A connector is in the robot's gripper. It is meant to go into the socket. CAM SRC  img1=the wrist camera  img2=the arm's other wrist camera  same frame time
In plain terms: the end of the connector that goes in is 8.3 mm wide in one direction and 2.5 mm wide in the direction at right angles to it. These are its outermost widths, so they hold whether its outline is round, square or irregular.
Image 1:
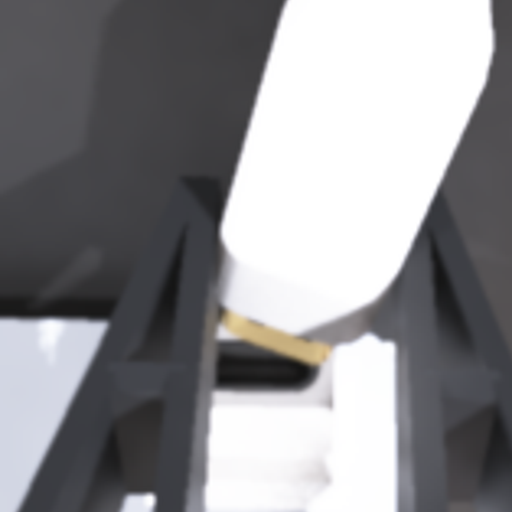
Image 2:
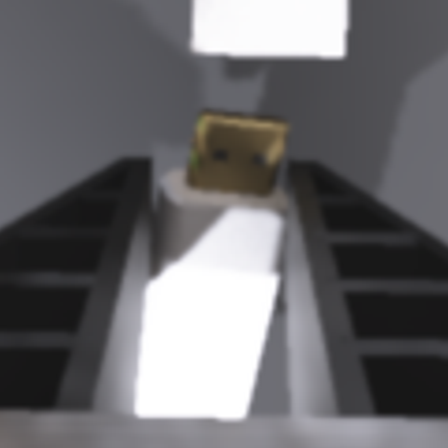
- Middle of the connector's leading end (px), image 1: (276, 336)
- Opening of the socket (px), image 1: (253, 366)
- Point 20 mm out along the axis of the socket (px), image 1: (250, 214)
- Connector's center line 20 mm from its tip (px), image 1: (335, 175)
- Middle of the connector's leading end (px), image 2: (245, 117)
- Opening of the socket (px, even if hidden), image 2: (267, 42)
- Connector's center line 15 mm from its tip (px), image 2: (210, 269)
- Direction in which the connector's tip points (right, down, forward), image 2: [0.21, -0.92, -0.34]
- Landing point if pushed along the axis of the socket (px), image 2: (246, 45)
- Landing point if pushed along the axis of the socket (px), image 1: (276, 380)
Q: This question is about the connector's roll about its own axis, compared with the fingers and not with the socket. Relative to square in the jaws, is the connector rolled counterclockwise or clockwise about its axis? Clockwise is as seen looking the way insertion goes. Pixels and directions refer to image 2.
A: Clockwise
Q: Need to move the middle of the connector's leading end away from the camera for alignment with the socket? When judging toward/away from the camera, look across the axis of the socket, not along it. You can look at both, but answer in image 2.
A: Yes
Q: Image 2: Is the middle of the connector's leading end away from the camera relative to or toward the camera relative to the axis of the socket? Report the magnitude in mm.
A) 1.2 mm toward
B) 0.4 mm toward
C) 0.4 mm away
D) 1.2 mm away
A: A
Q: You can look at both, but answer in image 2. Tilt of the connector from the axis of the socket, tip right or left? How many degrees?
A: 11° right
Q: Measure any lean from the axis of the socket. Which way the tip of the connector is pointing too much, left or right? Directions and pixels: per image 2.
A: It points too much to the right.
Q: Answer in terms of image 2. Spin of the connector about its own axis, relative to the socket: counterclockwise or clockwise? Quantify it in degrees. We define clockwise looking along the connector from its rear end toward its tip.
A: 14° clockwise
